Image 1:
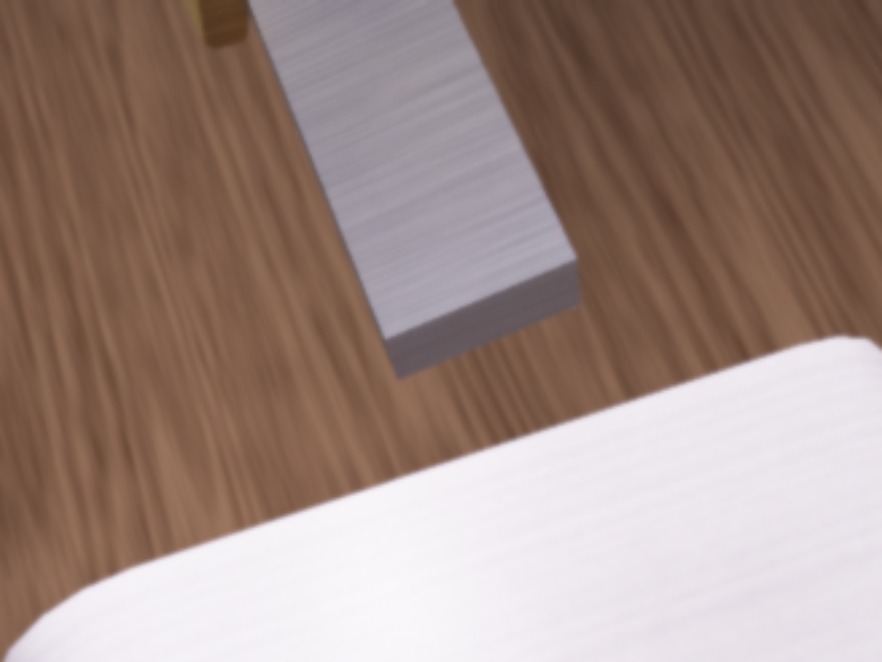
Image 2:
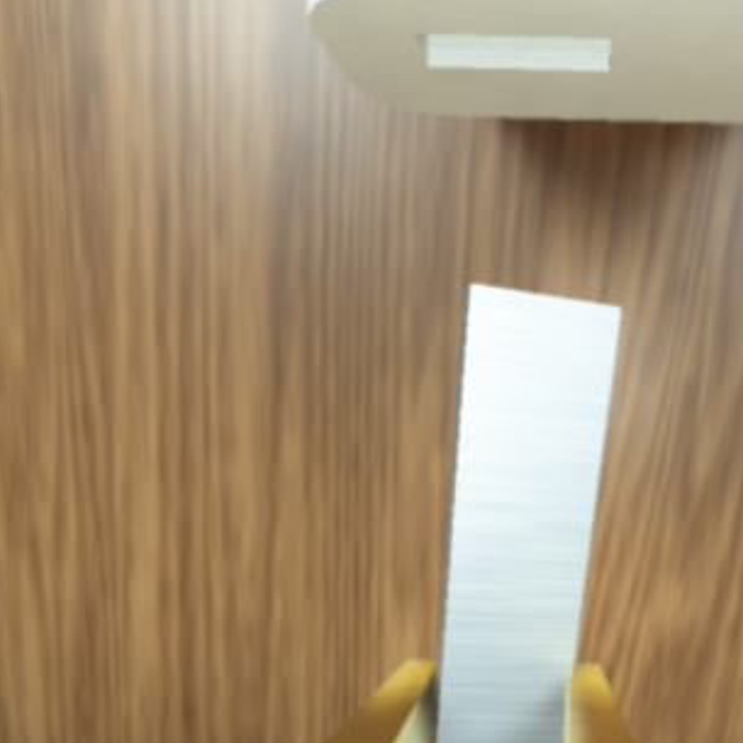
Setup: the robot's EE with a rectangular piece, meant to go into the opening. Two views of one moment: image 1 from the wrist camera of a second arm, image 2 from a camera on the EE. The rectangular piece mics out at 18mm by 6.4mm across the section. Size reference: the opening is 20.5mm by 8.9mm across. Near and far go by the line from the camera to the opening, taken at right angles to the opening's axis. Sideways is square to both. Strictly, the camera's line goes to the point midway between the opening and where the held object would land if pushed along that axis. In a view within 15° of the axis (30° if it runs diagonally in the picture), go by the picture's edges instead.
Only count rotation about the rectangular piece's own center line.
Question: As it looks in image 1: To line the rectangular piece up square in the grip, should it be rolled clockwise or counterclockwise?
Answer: clockwise
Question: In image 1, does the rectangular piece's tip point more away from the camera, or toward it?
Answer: toward
